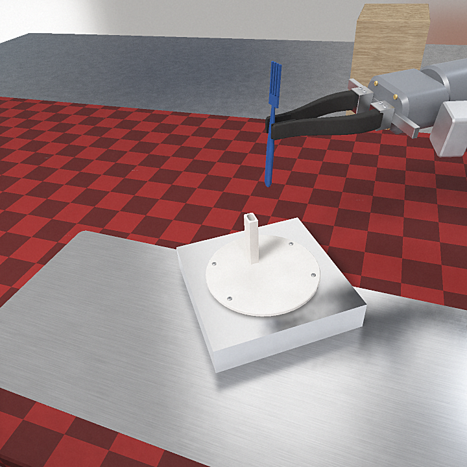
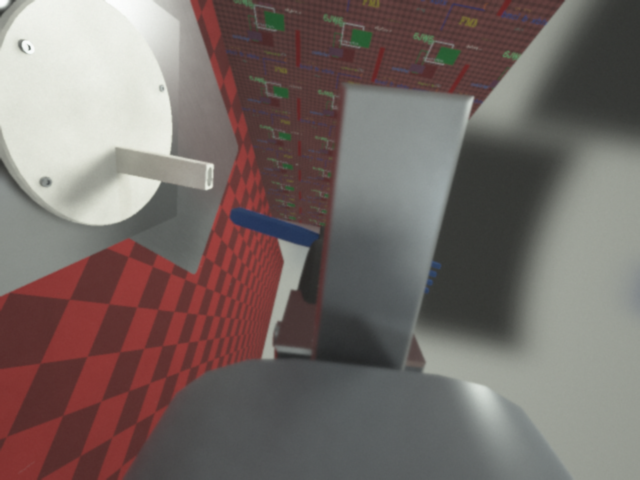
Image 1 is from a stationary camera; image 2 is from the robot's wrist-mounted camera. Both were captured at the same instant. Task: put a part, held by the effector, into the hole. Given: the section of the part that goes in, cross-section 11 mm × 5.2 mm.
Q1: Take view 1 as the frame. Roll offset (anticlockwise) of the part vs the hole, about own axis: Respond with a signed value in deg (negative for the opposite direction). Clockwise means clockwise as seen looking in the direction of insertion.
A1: 1
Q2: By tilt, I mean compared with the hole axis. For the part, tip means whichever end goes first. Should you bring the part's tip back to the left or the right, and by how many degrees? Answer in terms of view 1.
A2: The right, 4°
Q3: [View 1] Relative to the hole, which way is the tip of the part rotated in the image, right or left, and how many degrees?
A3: Left, 4 degrees
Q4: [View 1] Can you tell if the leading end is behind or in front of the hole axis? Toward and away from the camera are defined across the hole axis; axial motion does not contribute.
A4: Behind
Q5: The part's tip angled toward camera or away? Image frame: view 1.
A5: toward
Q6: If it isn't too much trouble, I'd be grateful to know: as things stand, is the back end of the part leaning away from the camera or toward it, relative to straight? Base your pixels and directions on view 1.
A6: Away
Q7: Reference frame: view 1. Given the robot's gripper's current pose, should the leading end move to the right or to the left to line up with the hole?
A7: Left
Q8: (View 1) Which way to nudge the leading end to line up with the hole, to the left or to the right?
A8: Left
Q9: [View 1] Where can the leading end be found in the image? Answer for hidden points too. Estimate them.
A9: (267, 185)
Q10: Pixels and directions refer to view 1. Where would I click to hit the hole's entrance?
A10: (250, 217)
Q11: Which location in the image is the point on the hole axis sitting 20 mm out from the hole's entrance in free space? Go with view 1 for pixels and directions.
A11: (250, 201)
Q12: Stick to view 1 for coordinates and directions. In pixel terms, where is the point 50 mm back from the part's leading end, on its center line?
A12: (271, 139)
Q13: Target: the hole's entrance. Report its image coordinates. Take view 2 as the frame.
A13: (209, 176)
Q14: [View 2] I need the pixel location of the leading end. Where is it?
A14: (231, 214)
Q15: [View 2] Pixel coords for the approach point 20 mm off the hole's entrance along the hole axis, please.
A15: (239, 183)
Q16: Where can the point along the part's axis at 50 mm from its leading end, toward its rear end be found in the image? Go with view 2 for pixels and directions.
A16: (312, 240)
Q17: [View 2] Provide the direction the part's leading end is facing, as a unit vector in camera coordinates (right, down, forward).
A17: [-0.95, -0.30, 0.07]
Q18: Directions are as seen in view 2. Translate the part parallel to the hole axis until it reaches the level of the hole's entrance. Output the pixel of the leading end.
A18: (190, 205)
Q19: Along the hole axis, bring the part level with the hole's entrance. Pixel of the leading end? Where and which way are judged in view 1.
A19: (267, 205)
